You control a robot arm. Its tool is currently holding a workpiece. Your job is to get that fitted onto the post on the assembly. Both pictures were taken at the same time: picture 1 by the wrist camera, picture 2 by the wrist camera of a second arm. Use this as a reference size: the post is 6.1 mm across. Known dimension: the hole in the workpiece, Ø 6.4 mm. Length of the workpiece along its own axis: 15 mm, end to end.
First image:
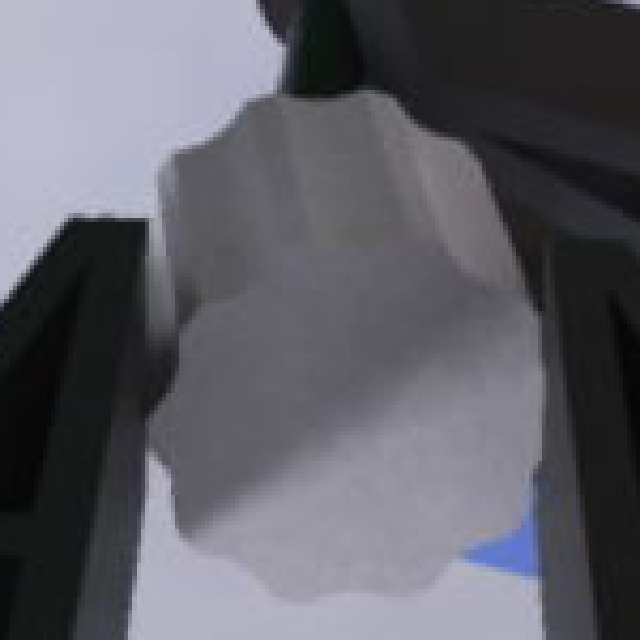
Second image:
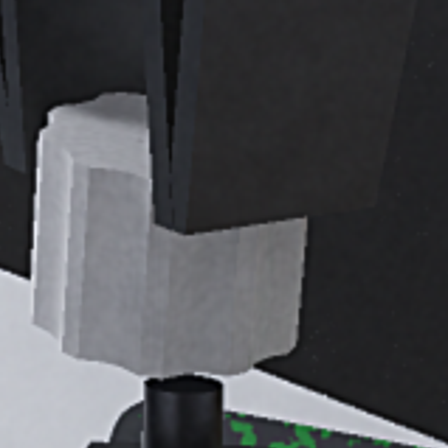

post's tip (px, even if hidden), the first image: (313, 176)
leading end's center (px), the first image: (315, 259)
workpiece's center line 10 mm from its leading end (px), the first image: (343, 368)
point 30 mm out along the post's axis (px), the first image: (263, 472)
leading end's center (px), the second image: (164, 316)
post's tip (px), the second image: (183, 383)
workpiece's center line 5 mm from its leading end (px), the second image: (169, 255)
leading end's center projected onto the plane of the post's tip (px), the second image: (163, 388)
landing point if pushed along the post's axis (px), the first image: (322, 213)

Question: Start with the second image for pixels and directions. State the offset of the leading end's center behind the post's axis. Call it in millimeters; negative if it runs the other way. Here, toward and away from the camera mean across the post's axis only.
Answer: -1.6

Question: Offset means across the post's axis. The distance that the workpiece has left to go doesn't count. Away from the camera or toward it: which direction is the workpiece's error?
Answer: Toward the camera.

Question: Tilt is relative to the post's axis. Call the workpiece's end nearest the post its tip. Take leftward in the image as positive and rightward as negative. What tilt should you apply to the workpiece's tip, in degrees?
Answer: -3°

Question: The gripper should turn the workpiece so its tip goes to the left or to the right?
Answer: So the tip goes to the right.

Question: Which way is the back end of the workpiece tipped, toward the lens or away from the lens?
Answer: Toward the lens

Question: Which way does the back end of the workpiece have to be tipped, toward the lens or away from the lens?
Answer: Away from the lens

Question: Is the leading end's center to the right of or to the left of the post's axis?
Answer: left

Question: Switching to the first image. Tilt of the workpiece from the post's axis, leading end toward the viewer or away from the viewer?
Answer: toward

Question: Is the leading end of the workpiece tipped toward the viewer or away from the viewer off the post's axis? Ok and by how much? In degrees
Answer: toward, 3°
